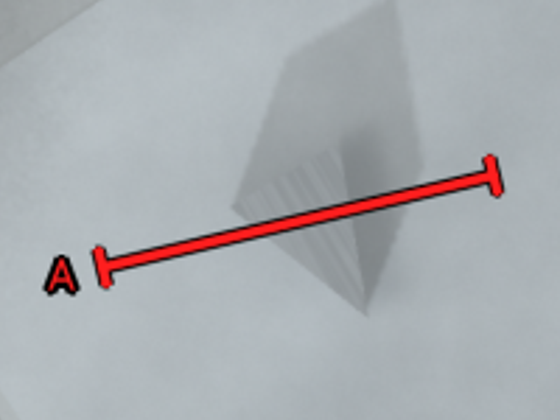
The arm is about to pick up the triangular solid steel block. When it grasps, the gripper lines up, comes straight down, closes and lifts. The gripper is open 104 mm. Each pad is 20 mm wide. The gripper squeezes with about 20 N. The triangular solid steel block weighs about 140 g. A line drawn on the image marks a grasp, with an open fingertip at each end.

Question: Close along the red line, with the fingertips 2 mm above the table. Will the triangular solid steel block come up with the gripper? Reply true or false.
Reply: true
